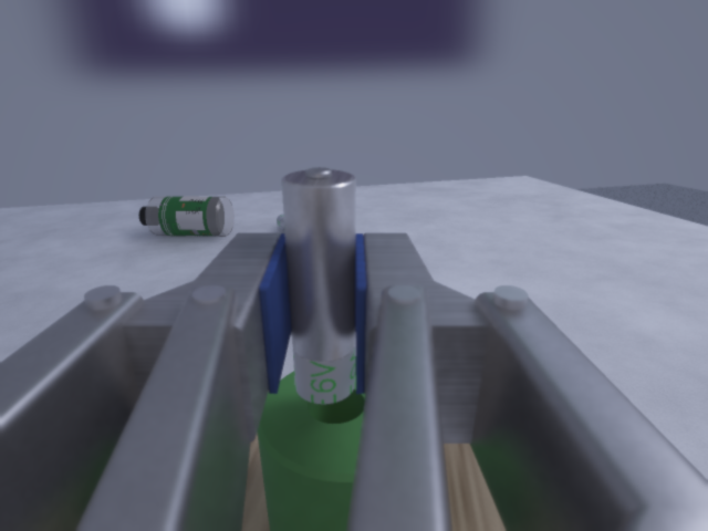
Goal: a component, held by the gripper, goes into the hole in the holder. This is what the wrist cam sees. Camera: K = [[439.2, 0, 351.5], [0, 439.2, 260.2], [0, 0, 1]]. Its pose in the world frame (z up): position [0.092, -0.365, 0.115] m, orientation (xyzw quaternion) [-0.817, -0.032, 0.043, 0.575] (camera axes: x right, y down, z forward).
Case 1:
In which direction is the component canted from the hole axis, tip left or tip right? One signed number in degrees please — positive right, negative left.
-1

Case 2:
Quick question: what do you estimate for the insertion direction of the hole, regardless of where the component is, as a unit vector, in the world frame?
[0.00, 0.00, -1.00]

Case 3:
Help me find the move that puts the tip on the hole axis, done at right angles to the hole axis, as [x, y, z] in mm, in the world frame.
[1.9, 3.5, 0.0]

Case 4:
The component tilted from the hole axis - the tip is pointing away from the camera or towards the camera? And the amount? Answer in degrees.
away, 5 degrees

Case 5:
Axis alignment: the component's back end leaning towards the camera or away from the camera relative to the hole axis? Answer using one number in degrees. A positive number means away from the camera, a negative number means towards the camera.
-5

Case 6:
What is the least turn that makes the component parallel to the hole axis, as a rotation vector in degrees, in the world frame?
[-4, -2, 0]

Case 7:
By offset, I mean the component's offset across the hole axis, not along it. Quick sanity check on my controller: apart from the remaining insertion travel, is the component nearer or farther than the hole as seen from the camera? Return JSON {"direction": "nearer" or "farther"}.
{"direction": "nearer"}

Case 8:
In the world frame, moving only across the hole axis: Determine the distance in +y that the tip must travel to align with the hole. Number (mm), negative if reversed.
3

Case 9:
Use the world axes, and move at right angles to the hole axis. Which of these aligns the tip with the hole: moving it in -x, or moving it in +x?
+x

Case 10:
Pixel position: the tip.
(325, 384)

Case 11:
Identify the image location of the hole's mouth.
(336, 403)

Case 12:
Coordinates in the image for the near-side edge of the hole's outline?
(338, 423)

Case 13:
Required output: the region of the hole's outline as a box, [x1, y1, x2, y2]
[307, 386, 365, 423]

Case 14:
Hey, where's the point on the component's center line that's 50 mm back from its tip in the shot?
(318, 176)

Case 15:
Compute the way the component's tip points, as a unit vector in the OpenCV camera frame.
[0.00, 0.91, 0.41]

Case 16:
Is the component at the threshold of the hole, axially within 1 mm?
no

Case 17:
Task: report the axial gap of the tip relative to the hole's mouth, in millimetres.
8 mm

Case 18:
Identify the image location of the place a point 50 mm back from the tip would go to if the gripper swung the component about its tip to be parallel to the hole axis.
(312, 172)

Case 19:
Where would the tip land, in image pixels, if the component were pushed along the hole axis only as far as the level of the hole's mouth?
(327, 412)
